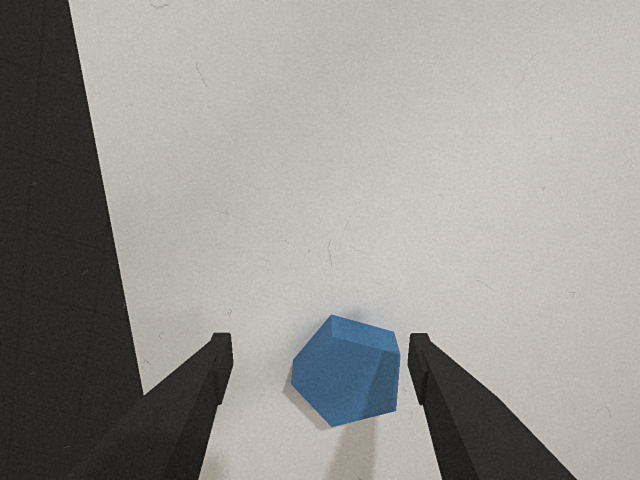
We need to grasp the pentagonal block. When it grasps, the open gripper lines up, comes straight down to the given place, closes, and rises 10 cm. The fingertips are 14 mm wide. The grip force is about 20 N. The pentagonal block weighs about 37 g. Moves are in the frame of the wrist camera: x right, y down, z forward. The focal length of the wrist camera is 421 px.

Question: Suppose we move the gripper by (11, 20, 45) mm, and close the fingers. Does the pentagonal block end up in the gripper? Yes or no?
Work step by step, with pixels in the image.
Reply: Open fingertips: (271, 364) and (411, 365)
Their height above the table: 7 mm
Way in: clear.
The fingers overlap it by 12 mm from their tips.
Width at the pads: 53 mm
Once gripped, the pads press on it head-on.
Weight: about 37 g
Center of mass: (349, 371), 3 mm horizontally from the middle of where it's gripped
The pads can hold that.
Answer: Yes

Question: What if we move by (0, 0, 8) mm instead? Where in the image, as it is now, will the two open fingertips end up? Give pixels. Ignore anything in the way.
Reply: (236, 343) and (404, 344)
